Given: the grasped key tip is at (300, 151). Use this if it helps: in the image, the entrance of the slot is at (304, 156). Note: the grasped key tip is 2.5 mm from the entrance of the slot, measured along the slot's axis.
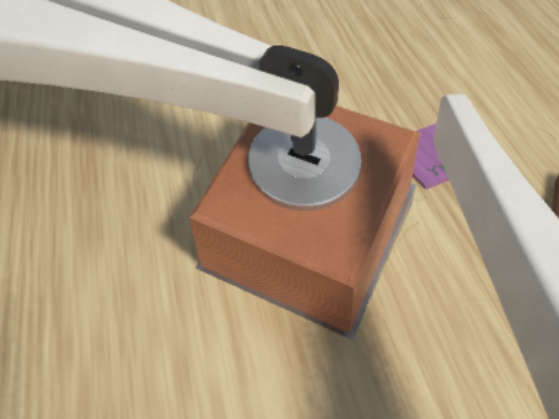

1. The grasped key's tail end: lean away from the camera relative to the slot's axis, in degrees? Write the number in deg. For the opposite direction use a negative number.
0
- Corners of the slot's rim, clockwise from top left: (291, 147), (321, 158), (317, 165), (287, 154)
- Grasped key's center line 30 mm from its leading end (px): (298, 80)
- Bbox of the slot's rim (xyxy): [287, 147, 321, 165]
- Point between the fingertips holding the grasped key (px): (316, 102)
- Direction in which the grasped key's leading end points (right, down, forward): [0.10, 0.67, 0.74]
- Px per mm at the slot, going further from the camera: 2.9
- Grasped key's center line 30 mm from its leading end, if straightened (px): (298, 80)
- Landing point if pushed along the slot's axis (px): (300, 156)
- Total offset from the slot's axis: 1 mm
